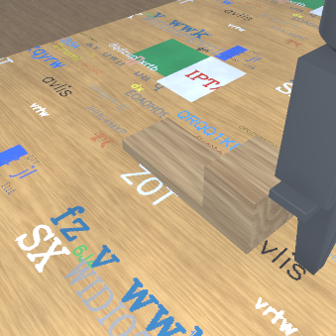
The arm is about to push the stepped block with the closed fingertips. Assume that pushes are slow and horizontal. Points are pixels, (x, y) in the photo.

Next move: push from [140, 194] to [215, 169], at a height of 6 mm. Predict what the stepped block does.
It slides, and turns clockwise by about 35° (seen from above).
